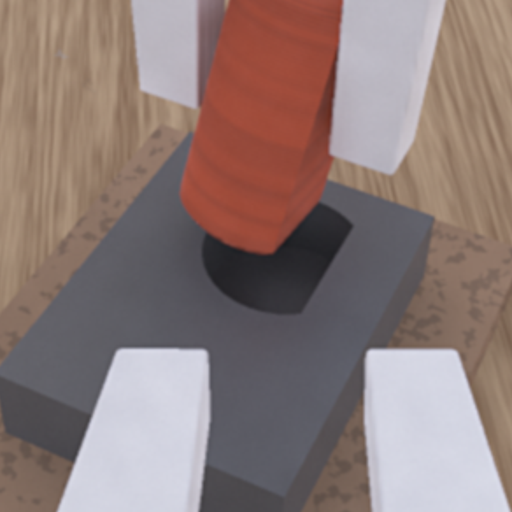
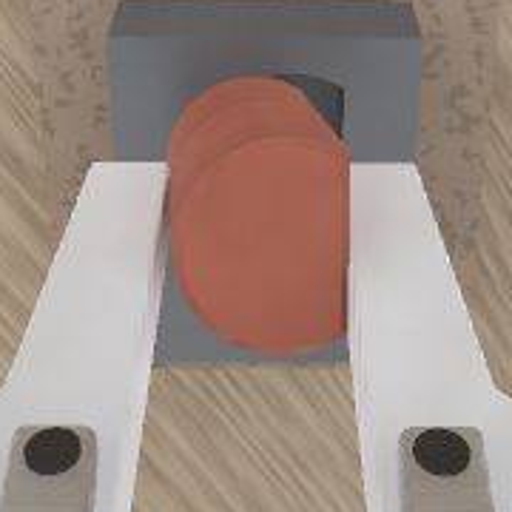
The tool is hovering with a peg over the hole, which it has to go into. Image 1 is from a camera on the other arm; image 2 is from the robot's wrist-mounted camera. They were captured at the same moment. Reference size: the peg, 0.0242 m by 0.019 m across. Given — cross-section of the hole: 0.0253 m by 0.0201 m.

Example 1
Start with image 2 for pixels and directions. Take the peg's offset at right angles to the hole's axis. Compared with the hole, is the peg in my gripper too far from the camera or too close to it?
It's too close to the camera.

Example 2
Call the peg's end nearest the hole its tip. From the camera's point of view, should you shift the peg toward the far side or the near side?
The far side

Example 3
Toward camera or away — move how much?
1.5 mm away from the camera.

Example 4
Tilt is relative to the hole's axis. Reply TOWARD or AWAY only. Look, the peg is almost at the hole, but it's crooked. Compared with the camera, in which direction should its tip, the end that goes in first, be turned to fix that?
TOWARD

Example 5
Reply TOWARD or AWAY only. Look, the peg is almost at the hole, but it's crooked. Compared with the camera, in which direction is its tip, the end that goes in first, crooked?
AWAY

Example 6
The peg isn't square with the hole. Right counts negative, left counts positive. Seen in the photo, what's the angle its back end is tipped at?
-6°

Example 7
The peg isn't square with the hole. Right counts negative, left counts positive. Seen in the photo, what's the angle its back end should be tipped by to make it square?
6°

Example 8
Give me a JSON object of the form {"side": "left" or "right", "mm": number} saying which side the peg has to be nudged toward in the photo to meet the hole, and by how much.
{"side": "right", "mm": 5.7}
